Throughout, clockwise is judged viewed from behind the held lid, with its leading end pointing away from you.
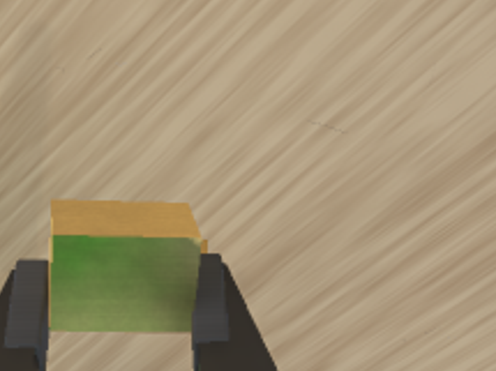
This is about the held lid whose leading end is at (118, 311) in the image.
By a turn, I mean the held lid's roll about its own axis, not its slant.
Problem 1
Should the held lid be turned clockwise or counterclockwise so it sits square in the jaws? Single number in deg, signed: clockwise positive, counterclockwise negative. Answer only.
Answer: +6
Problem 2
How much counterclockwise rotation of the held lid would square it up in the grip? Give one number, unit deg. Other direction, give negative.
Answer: -6
